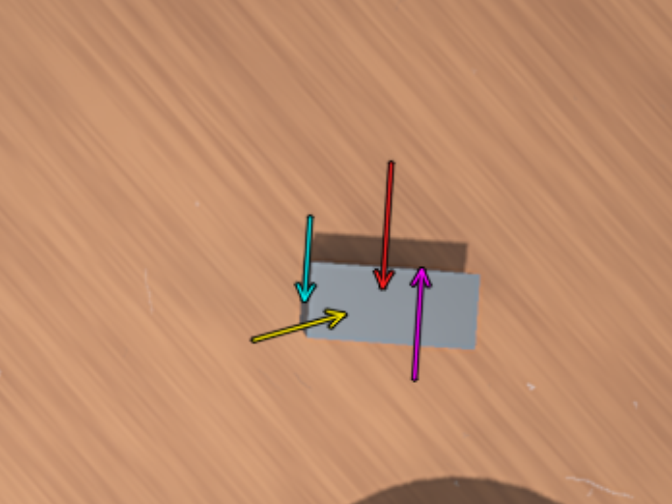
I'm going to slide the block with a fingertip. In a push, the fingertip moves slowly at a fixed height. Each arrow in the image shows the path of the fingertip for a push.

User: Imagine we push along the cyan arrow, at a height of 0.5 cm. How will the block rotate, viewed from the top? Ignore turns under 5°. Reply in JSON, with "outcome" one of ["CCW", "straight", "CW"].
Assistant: {"outcome": "CCW"}
